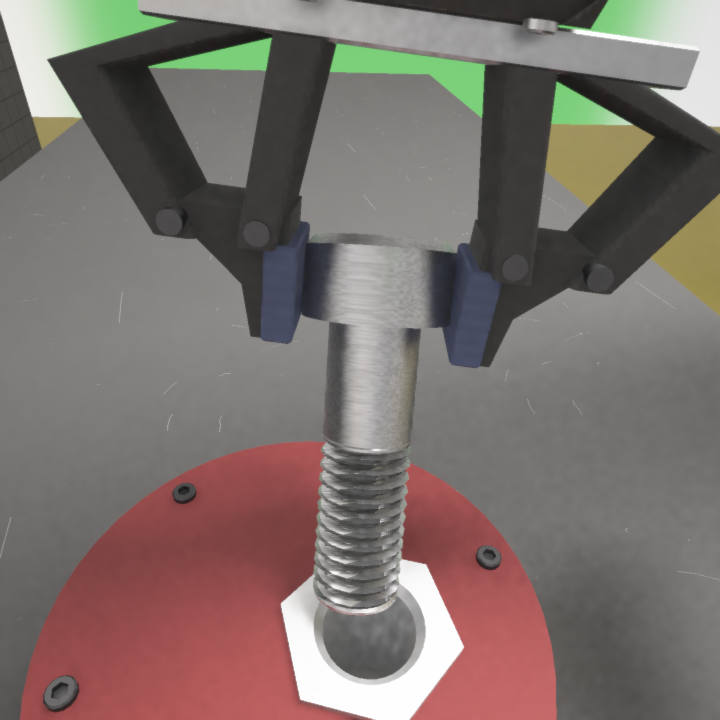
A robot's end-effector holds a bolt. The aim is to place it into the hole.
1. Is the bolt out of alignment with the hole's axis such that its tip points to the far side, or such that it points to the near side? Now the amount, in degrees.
27° to the near side
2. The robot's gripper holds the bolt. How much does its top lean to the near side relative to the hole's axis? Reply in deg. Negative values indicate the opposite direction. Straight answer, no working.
-27
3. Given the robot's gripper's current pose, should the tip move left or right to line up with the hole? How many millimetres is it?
3.9 mm right
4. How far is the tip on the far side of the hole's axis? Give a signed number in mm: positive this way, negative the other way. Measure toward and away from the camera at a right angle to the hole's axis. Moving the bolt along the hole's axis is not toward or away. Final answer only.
5.4
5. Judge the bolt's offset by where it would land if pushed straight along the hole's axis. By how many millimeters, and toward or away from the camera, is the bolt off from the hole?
5.4 mm away from the camera.
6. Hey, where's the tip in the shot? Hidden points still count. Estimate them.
(355, 591)
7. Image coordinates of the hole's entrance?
(369, 624)
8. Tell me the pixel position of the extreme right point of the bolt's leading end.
(394, 594)
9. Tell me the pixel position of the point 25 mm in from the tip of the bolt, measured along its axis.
(363, 488)
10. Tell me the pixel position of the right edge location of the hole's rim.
(417, 629)
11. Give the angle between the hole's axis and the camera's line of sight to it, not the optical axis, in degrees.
28
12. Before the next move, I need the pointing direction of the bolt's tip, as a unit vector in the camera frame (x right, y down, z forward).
[-0.07, 0.98, 0.17]
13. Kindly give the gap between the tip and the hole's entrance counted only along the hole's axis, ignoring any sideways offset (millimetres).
4.2
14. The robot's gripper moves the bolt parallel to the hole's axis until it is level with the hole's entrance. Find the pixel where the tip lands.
(354, 600)
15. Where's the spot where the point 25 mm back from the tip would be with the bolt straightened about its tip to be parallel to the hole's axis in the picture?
(359, 523)
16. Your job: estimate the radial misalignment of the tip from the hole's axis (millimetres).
6.6
